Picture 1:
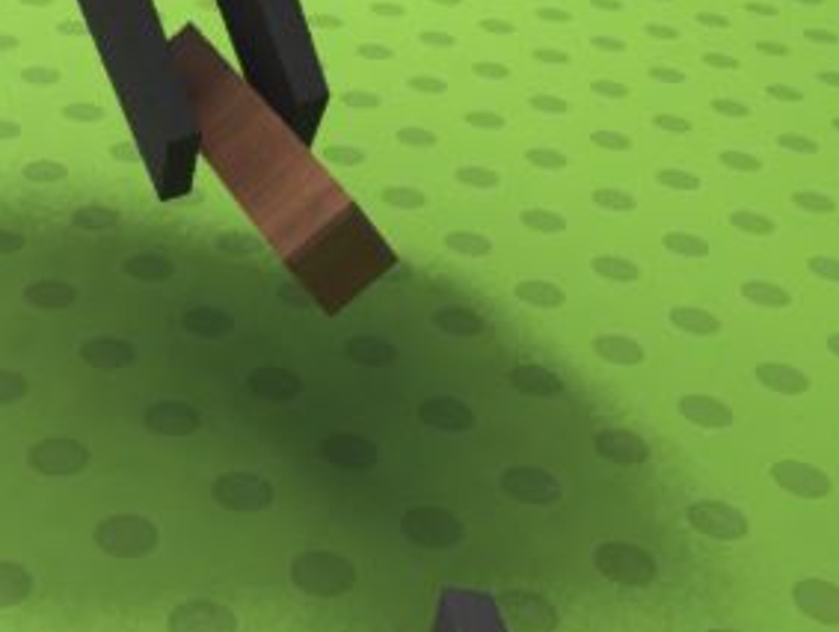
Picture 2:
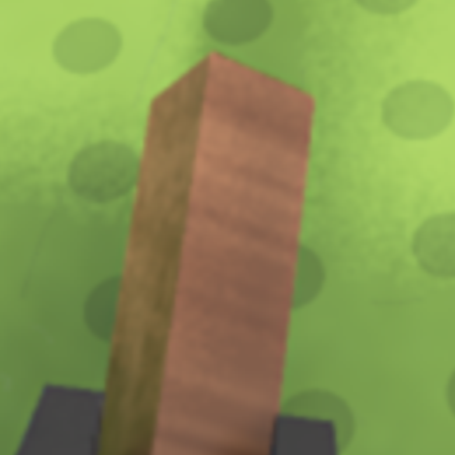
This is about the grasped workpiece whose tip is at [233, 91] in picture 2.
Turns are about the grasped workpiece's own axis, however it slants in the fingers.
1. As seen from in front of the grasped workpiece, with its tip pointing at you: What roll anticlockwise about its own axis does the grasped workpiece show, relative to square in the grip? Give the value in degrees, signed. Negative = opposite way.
27

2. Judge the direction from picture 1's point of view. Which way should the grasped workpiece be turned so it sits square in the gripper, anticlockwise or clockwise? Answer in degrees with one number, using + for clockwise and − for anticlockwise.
27
